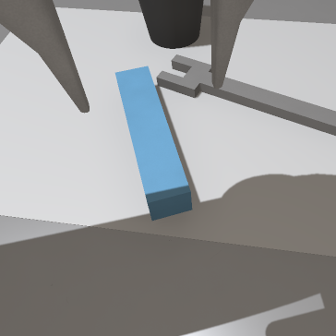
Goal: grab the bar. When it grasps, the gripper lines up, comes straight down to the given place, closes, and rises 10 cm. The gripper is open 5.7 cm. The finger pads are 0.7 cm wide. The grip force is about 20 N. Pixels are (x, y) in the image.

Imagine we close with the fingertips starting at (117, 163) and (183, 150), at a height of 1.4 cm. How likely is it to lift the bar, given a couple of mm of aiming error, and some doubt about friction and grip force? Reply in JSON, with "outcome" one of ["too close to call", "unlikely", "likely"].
{"outcome": "likely"}
